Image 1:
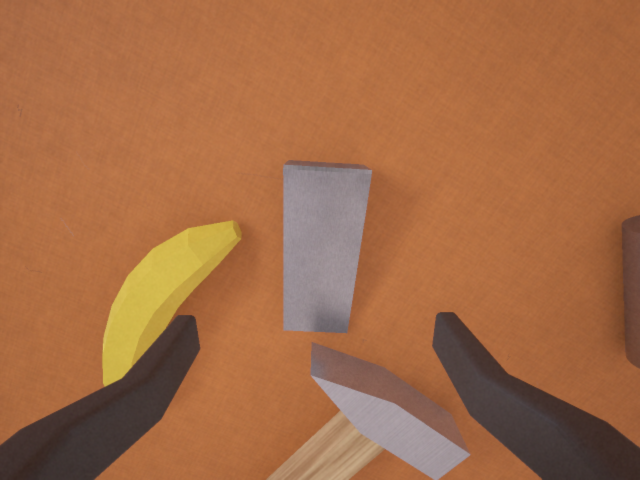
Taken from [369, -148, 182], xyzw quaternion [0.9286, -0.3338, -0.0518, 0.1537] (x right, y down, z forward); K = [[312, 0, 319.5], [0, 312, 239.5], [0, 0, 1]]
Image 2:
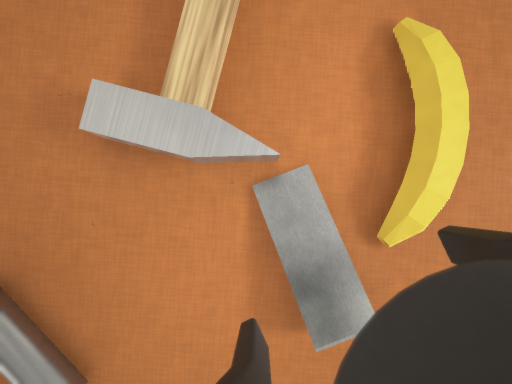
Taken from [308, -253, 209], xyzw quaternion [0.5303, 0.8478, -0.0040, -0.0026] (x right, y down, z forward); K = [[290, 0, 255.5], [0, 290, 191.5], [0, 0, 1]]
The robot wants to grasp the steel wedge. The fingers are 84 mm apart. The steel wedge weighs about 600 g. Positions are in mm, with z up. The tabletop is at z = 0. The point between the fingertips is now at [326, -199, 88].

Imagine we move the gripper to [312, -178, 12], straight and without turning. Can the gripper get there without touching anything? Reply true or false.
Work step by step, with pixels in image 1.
Path of the gripper's tip: [316, 332] to [275, 243]
Height above the table: 88 mm to 12 mm
After 66 mm, a finger hits the banana at [191, 266].
Answer: false

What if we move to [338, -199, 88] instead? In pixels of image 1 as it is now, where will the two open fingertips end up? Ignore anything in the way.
[222, 314] and [463, 312]

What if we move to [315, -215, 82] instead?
[214, 368] and [428, 365]

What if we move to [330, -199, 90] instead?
[204, 330] and [446, 328]
